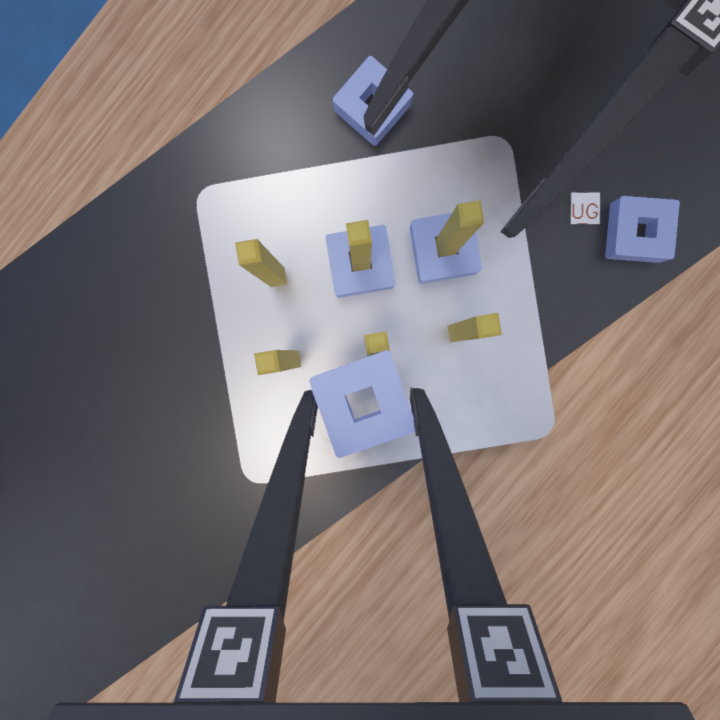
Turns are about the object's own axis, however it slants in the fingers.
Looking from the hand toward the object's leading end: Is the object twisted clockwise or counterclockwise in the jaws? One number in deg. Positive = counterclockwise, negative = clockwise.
19
